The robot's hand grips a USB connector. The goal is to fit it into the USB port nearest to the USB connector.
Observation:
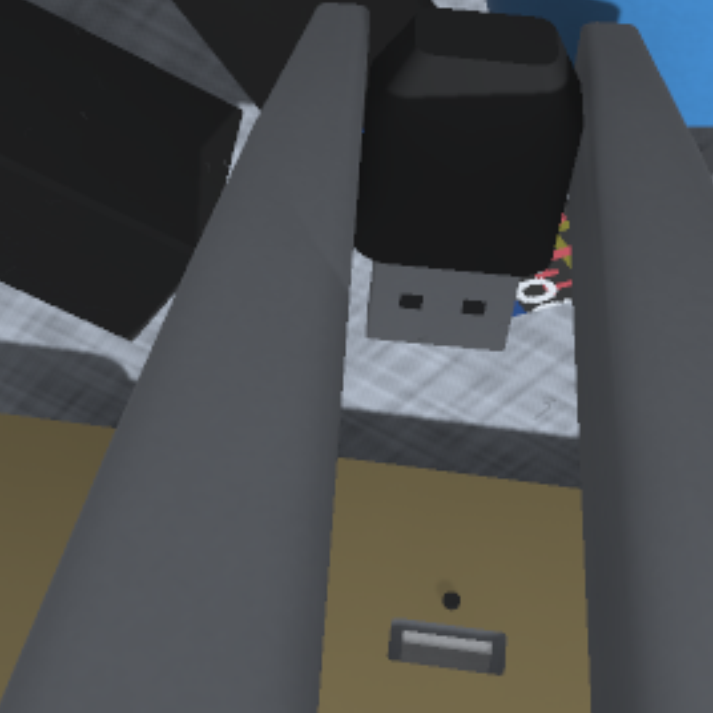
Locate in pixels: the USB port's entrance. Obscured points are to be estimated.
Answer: (447, 646)
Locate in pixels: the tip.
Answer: (435, 326)
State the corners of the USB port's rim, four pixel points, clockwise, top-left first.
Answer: (391, 617), (506, 632), (504, 676), (386, 659)
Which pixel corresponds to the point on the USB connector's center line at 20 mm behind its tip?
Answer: (463, 166)
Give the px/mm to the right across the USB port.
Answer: 9.4
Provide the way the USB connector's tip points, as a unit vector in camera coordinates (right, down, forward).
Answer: [-0.08, 0.74, 0.66]
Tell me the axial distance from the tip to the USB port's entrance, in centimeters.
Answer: 5.26
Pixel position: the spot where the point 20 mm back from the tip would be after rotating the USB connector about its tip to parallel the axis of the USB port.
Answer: (454, 165)
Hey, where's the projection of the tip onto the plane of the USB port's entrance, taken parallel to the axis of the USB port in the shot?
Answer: (398, 638)
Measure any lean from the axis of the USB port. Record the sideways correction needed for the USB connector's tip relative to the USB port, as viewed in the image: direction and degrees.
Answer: Right, 2°
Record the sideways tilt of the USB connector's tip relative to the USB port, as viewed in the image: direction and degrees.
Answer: Left, 2°
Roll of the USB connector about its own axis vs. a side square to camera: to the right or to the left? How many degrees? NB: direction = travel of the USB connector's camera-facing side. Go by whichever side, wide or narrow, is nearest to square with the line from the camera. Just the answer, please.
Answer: 7° right
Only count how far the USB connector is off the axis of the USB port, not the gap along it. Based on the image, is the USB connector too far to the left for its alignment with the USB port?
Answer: Yes
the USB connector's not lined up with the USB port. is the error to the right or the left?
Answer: to the left
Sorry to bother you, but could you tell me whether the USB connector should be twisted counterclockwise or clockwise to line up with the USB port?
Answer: Clockwise
